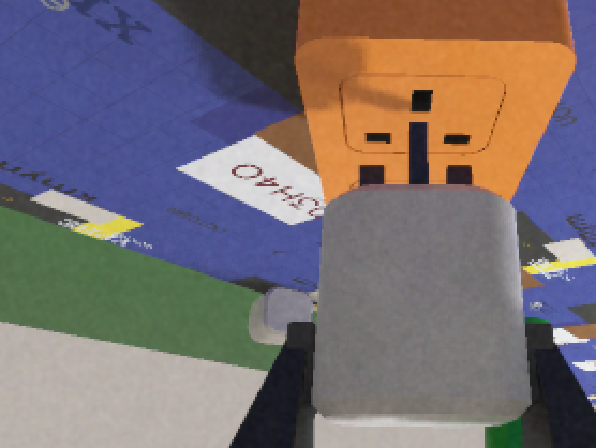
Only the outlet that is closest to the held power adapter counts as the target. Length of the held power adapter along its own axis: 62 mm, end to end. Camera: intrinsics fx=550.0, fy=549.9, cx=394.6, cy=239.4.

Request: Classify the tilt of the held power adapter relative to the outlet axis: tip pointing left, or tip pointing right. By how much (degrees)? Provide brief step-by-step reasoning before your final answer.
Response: Tip at [416, 148]
50 mm back along its center line: [418, 358]
If it were straight, that would be at [418, 358]
The difference has a component of 0.0 px left
At about 4.88 px/mm, that's 0.0 / 4.88 = 0.0 mm
Its rear end leans asin(0.0 / 50) = 0° that way
=> 0 degrees
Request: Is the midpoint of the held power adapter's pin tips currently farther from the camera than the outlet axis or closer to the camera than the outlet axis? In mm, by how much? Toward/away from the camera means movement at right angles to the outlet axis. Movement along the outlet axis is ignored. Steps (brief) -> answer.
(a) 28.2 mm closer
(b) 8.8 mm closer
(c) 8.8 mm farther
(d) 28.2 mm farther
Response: Tip at [416, 148], outlet at [419, 118]
Gap along the axis ≈ 14.4 mm
Pushed straight in, it lands at [416, 98]
Its miss has a component of 20.4 px closer to the camera
Scale that way ≈ 2.33 px/mm
Offset = 20.4 / 2.33 = 8.8 mm
=> b
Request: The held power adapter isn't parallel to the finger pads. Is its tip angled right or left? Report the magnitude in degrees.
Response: 0 degrees
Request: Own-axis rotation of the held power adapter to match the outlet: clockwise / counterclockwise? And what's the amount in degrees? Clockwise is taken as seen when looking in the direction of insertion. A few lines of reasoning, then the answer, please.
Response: Across its tip, its midline runs from [357, 148] to [475, 148]
Matched to the outlet, that would run from [357, 147] to [475, 149]
So it's rolled about 1° counterclockwise
=> 1 degree clockwise
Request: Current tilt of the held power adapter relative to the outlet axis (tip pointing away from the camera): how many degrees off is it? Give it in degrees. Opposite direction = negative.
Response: 0
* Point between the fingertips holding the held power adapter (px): [418, 333]
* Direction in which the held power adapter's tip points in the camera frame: [0.01, -0.93, 0.38]
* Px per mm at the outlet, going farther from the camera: 2.2
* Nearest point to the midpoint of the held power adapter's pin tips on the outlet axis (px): [420, 166]
